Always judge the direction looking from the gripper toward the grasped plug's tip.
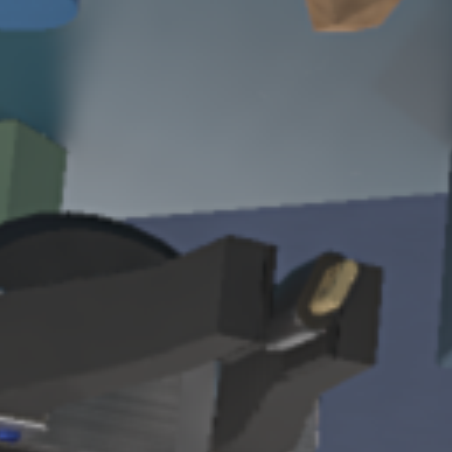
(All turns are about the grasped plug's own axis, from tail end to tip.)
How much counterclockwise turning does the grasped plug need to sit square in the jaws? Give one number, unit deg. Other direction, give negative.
-21

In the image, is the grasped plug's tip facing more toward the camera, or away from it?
Toward
